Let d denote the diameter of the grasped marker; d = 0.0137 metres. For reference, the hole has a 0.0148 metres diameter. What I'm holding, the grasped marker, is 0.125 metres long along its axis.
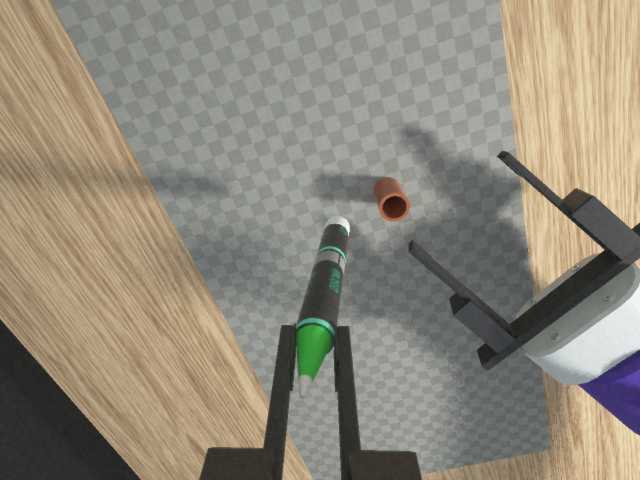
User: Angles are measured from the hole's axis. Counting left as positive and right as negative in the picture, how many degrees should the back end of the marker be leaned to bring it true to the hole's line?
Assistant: -5°
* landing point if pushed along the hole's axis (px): (336, 211)
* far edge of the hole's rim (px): (396, 218)
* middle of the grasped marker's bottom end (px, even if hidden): (337, 226)
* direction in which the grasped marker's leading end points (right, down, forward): [0.12, -0.39, 0.91]
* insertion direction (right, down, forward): [0.01, -0.45, 0.89]
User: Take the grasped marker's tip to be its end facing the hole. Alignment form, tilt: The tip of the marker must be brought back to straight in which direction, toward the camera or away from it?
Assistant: The tip must be brought back 5° toward the camera.
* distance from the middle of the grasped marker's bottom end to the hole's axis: 35.4 mm
